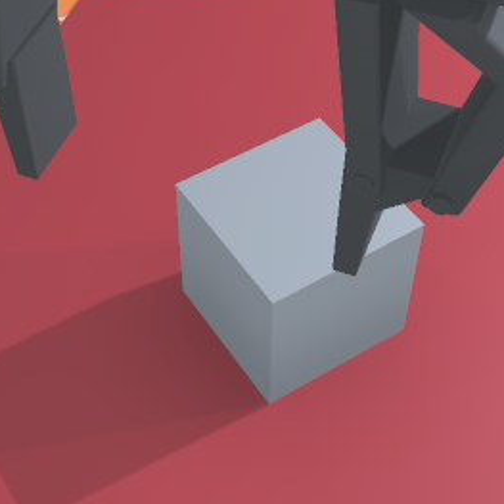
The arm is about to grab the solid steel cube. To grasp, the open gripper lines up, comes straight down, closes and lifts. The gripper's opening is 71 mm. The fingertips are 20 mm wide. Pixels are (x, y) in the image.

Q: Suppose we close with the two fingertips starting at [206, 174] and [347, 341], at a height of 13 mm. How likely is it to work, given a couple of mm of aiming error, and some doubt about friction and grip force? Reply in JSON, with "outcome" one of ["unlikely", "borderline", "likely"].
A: {"outcome": "borderline"}
